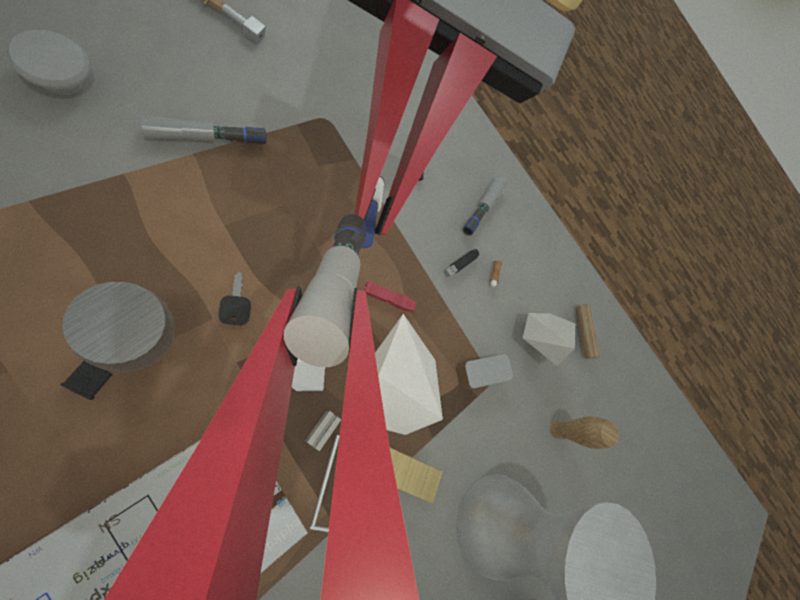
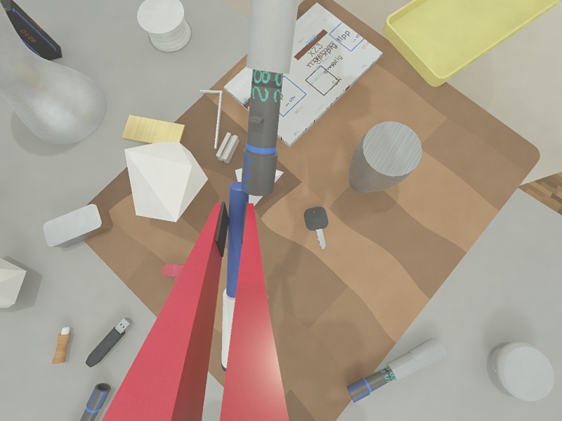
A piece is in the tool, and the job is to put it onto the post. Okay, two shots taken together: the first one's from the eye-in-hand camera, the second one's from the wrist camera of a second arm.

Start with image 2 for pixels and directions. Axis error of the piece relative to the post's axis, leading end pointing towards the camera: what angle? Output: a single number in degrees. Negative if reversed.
0
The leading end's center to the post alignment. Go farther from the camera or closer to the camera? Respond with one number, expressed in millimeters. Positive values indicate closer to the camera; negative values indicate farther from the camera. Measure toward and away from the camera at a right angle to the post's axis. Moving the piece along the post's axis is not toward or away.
-4.6
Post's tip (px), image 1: [364, 240]
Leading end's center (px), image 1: [352, 227]
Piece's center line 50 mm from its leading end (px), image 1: [339, 270]
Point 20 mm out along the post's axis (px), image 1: [361, 256]
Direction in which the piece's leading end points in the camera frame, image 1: [-0.01, -0.50, 0.87]
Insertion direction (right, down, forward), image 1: [-0.01, -0.50, 0.87]
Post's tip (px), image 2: [239, 185]
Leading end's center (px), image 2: [257, 189]
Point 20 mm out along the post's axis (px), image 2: [242, 138]
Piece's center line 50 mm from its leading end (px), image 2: [270, 47]
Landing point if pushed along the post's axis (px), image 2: [257, 191]
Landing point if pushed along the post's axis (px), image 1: [353, 227]
